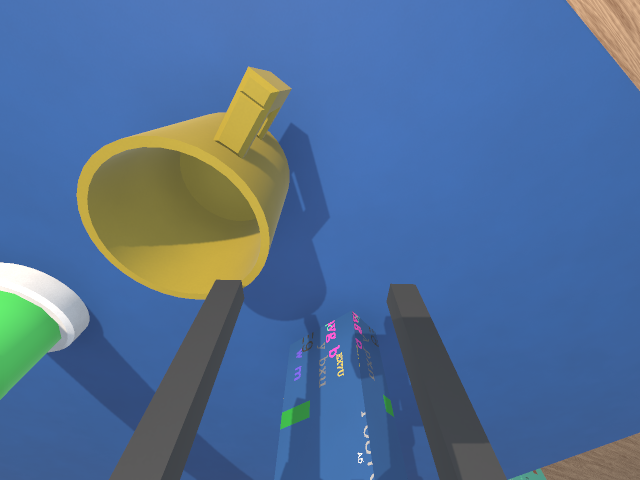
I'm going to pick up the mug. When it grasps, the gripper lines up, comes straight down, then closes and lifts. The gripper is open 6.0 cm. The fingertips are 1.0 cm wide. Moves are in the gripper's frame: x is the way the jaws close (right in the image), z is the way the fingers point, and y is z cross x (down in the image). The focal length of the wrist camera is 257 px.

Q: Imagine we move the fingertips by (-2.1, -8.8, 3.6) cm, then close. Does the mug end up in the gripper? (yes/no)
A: no

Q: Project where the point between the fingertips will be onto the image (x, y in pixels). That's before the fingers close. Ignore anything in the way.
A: (262, 34)
